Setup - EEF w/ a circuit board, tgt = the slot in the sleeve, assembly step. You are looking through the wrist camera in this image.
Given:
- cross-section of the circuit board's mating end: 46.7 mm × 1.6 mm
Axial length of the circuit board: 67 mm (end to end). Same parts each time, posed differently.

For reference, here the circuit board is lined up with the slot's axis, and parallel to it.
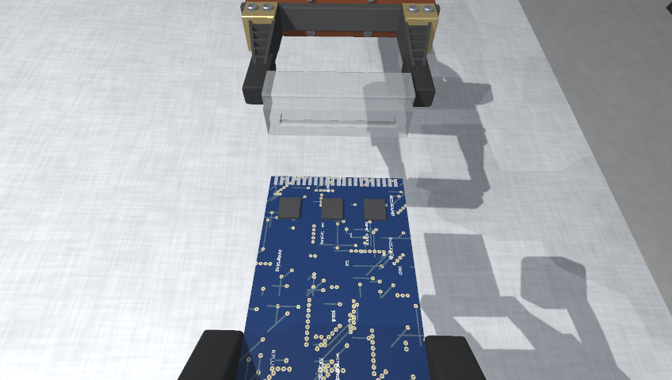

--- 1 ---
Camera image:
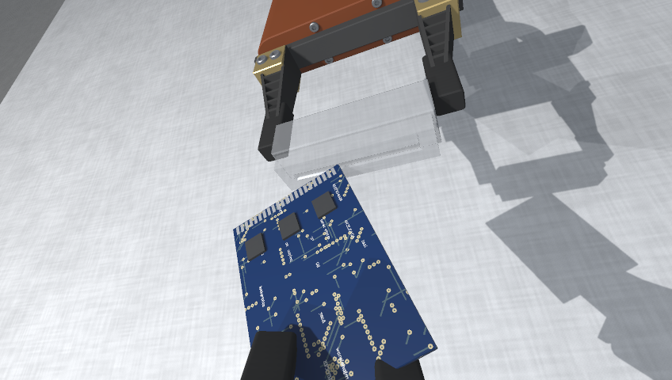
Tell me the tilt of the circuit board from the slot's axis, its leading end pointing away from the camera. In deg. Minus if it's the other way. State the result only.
10
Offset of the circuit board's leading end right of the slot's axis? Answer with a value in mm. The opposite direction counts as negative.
-24.6
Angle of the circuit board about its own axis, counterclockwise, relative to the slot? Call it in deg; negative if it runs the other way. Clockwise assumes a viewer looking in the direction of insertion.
3
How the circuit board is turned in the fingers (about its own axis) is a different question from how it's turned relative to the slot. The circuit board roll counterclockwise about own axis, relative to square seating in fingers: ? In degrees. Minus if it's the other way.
27
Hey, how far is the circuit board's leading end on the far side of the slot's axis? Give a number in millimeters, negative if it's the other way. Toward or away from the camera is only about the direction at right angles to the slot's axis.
11.2
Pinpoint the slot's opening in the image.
(354, 163)
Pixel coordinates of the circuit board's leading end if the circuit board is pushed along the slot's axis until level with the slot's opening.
(288, 178)
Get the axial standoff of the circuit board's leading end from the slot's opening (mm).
9.4 mm

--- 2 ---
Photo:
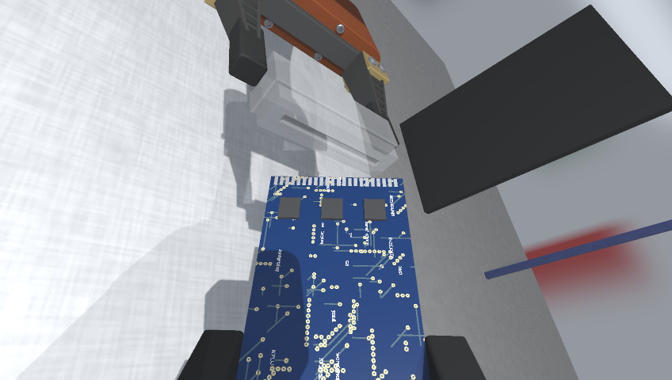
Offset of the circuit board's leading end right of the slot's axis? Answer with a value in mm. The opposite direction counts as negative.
-2.6
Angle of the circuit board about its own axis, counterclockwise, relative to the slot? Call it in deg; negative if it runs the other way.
40
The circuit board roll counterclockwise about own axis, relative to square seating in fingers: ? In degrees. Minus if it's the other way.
0
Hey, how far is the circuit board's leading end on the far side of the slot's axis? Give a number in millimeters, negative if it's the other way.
1.5
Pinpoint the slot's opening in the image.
(335, 143)
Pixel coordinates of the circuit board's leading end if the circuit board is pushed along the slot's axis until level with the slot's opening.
(329, 148)
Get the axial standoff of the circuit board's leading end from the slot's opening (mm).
15.2 mm

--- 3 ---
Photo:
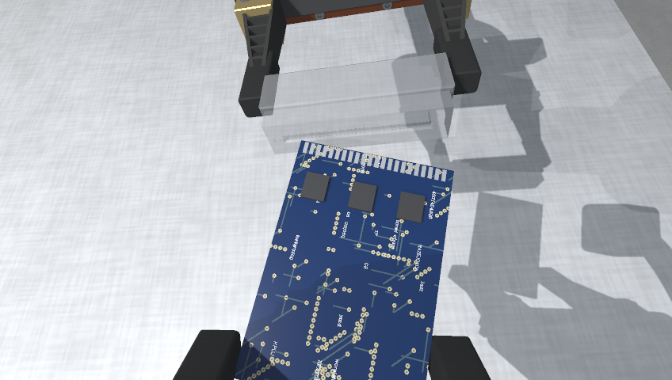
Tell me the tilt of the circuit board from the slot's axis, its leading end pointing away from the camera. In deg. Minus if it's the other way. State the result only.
-14
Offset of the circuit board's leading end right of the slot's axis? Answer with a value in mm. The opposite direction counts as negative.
5.7
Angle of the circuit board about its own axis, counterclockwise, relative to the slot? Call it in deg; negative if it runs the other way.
-9
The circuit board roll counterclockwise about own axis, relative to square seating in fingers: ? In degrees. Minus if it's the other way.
2
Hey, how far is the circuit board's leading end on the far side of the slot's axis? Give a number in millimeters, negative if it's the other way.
-0.5
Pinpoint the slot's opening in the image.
(356, 132)
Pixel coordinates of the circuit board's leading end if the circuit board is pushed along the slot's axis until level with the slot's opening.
(373, 130)
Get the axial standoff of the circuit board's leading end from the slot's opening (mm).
10.5 mm
